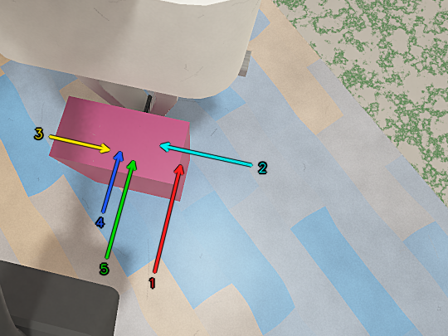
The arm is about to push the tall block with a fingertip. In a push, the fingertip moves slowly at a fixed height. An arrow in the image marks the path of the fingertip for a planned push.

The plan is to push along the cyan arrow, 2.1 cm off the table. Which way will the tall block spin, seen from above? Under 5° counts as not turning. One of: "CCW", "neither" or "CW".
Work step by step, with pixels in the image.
The push goes from [250, 165] to [161, 145].
In the image, it goes mostly left.
The center of mass is at [133, 157]. Projected to the push's height, it's at [138, 163].
The push's line passes above the center of mass.
Pushing left, above the center of mass, turns it counterclockwise.
Answer: CCW
